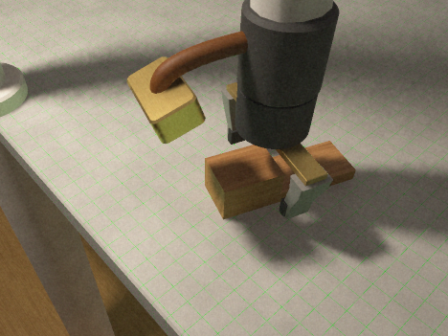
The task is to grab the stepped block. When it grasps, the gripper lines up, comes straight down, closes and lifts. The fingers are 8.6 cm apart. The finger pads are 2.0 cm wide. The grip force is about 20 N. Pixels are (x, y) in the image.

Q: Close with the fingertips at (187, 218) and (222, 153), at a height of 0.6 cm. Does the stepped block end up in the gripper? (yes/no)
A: no
